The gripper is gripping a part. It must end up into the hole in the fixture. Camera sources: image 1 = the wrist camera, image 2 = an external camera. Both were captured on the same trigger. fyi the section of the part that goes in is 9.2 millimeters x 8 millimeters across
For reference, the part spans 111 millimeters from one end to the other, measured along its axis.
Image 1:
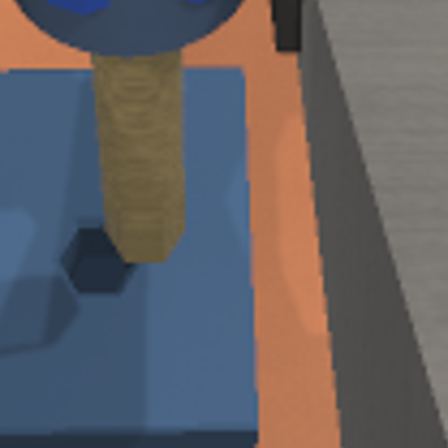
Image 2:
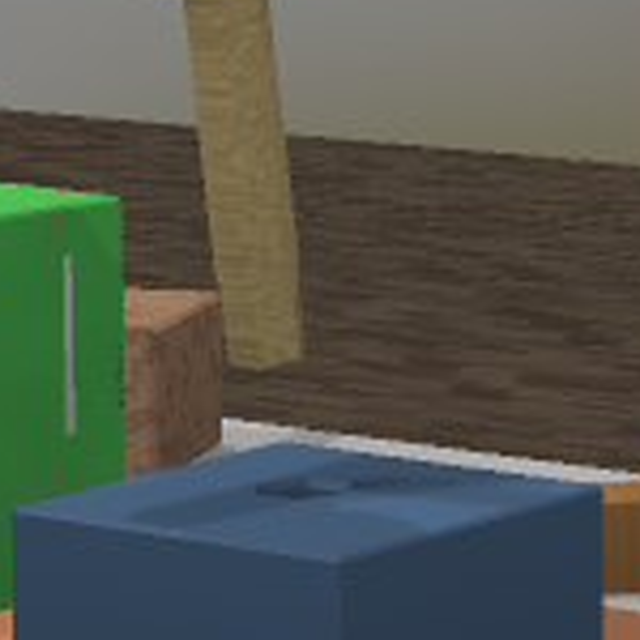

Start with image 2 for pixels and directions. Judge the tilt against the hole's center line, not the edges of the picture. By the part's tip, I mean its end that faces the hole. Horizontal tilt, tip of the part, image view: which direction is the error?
Right
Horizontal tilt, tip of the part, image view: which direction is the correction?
Left
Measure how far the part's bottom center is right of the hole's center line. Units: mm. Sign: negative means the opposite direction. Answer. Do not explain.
-3.6
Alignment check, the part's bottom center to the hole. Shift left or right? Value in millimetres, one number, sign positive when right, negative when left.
3.6
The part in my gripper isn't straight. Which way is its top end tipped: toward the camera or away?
Toward the camera.
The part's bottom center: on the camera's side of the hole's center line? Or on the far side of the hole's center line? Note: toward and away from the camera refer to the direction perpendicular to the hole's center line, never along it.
far side
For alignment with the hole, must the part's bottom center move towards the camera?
yes
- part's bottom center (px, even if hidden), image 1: x=145, y=233
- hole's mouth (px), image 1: x=97, y=256
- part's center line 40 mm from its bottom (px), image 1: x=134, y=15
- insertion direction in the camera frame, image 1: [0.00, 0.60, 0.80]
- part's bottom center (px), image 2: x=267, y=360
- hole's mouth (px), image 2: x=302, y=488
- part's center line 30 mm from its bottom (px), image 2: x=237, y=98
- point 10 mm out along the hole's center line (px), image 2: x=301, y=398
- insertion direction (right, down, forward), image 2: [0.02, 0.99, 0.13]
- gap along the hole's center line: 13.2 mm
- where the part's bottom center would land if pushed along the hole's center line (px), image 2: x=269, y=478
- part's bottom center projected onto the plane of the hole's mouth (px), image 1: x=148, y=274
